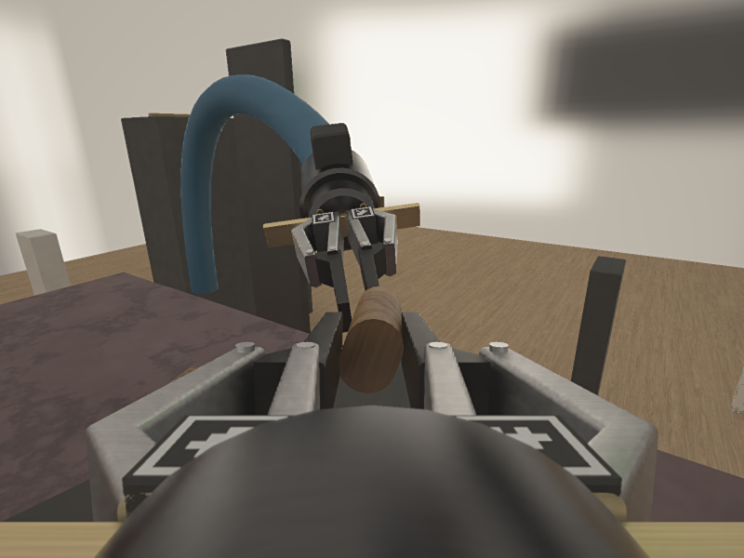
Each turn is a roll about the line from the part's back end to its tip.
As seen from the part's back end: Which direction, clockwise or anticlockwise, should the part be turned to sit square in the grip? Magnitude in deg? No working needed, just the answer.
20 degrees anticlockwise

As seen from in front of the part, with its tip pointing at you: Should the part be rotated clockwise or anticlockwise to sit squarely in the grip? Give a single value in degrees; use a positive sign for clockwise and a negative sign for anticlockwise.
20
